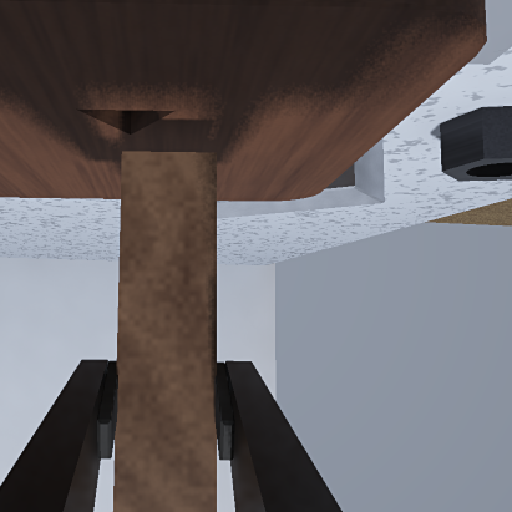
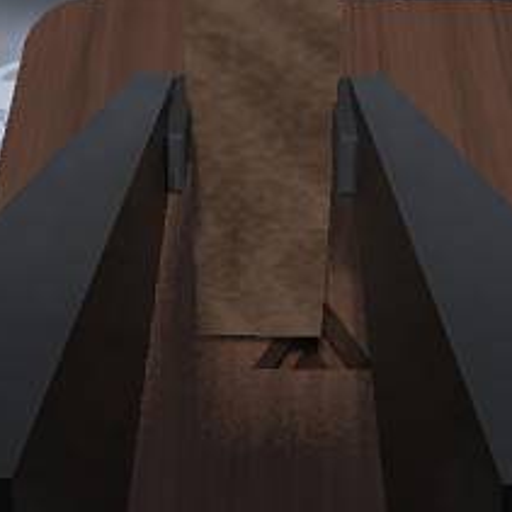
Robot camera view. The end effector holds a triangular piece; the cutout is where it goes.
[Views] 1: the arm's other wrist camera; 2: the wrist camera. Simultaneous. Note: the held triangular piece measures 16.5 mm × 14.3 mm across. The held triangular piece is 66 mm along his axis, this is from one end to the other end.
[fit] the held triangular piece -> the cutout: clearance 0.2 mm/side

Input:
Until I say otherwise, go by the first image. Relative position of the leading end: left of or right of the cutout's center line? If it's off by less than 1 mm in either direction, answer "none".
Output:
Right
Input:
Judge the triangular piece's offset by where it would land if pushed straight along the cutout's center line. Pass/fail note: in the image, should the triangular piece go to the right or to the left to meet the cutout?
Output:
To the left
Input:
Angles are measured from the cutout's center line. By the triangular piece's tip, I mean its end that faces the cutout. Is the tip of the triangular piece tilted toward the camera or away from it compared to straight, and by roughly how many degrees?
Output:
Away from the camera, 2°
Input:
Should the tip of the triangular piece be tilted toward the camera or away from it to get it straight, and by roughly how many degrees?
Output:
Toward the camera, 2°
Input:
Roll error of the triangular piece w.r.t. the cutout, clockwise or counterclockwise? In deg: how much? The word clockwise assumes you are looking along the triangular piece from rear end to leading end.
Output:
0 degrees
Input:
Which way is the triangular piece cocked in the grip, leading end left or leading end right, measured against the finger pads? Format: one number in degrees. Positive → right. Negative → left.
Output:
0
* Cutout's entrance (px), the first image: (127, 119)
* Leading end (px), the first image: (169, 159)
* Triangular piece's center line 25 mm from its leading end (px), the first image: (167, 298)
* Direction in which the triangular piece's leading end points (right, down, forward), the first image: [0.01, -0.99, 0.17]
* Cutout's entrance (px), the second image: (314, 339)
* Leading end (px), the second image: (259, 305)
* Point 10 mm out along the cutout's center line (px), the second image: (316, 295)
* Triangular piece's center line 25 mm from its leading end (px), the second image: (261, 187)
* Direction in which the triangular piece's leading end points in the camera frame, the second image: [0.00, 0.73, 0.68]
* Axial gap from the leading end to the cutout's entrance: 7.5 mm
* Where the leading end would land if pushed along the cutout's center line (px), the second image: (259, 338)
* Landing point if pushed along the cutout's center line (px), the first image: (169, 119)
